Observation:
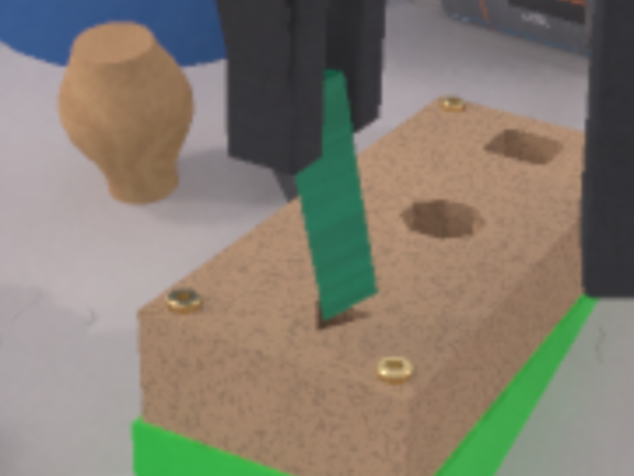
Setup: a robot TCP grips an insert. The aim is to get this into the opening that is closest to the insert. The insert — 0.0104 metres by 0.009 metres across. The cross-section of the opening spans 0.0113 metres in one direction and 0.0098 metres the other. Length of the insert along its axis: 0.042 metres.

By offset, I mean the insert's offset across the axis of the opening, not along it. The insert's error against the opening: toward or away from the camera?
Toward

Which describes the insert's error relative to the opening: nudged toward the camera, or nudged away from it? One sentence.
It's nudged toward the camera.

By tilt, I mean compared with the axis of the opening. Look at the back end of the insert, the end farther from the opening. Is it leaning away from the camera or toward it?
Toward it

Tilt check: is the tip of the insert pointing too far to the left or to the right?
right

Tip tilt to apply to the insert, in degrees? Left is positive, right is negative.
+10°

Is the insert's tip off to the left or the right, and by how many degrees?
The right, 10°
